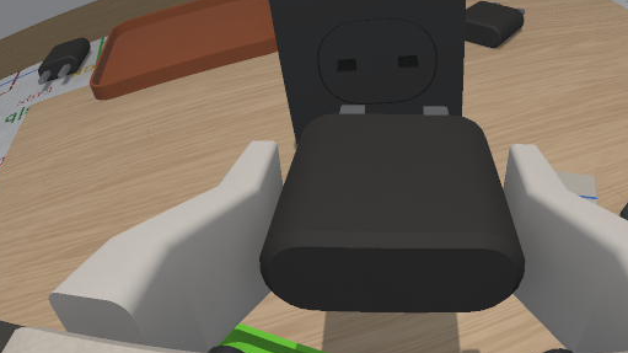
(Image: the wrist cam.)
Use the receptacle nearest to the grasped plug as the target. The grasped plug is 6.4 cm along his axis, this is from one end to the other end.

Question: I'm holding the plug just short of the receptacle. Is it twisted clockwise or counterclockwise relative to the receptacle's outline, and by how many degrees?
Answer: Clockwise, 4 degrees.
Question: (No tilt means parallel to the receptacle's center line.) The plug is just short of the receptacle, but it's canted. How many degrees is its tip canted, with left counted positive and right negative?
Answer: -2°
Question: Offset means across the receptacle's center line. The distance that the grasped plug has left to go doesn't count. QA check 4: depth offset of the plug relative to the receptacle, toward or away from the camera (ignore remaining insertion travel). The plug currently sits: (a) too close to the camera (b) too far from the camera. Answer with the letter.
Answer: a
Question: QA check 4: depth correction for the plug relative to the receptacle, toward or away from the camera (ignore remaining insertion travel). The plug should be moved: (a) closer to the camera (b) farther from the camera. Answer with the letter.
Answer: b
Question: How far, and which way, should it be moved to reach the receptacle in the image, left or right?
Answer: 4.9 mm left
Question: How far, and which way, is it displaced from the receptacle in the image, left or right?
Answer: 4.9 mm right
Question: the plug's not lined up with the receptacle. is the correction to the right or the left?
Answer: to the left
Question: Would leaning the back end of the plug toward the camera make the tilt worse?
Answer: Yes
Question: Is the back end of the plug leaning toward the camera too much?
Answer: Yes
